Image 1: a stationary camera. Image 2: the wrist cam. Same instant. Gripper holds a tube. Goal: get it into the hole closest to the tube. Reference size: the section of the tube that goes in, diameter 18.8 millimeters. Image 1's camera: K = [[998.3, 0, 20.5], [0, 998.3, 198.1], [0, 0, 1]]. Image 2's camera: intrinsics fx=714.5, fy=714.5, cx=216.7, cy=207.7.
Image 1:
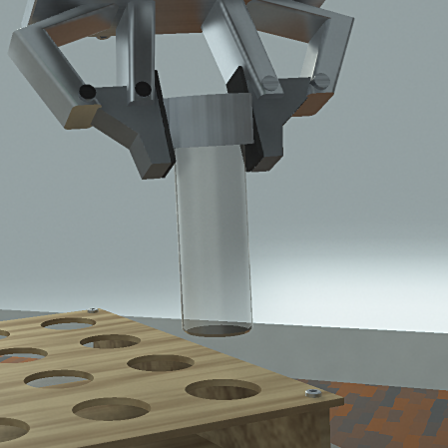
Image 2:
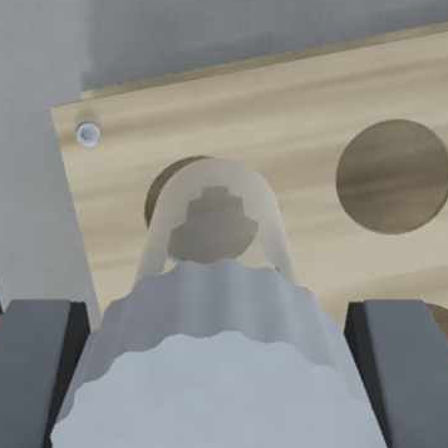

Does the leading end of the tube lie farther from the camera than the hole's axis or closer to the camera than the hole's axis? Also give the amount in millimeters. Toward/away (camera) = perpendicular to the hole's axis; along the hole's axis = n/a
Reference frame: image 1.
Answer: 4.8 mm closer

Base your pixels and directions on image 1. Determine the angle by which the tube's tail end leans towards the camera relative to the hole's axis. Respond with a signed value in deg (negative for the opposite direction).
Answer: -2

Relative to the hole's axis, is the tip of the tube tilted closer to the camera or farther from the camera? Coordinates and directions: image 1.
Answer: Closer
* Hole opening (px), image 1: (222, 389)
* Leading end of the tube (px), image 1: (217, 330)
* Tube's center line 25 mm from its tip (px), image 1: (213, 238)
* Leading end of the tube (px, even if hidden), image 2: (216, 216)
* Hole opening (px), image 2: (202, 213)
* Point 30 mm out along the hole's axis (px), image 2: (197, 270)
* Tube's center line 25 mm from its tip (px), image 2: (216, 278)
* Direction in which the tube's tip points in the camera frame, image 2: [0.00, -0.28, 0.96]
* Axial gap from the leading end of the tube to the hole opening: 17.4 mm
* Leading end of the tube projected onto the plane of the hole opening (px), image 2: (216, 190)
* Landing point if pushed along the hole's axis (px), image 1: (219, 394)

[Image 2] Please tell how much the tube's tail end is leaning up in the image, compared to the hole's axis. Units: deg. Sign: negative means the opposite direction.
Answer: -2

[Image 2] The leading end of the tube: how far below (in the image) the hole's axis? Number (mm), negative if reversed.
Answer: -4.1

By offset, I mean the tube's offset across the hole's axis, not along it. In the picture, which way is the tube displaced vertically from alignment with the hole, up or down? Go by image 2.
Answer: Up
